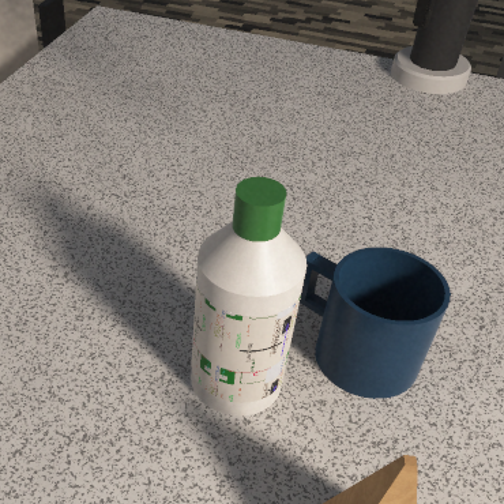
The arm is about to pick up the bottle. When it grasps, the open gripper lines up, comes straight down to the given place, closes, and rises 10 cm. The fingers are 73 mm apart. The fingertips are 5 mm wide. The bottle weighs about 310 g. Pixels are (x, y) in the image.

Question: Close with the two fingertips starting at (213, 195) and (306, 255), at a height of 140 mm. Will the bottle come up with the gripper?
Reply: Yes
